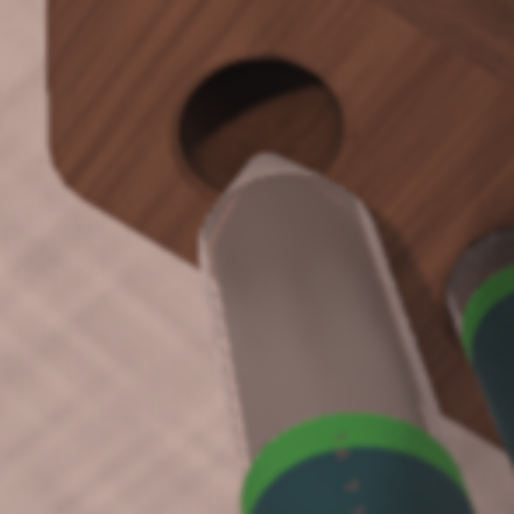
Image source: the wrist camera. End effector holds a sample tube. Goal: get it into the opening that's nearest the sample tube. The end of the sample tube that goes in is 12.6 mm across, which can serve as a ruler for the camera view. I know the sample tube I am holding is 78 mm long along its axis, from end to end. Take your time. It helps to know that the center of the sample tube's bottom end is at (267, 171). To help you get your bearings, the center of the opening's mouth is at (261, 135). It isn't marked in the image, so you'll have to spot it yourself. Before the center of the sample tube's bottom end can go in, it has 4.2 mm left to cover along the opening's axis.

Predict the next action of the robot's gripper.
Shift the sample tube 0.9 mm to the near side. Then push it straight in.
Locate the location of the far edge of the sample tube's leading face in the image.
(271, 188)
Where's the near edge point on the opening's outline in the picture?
(243, 63)
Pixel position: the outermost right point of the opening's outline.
(344, 117)
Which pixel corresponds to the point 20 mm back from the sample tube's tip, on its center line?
(304, 318)
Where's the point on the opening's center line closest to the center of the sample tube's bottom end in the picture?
(268, 160)
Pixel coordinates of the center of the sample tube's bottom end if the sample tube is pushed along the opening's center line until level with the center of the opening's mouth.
(260, 145)
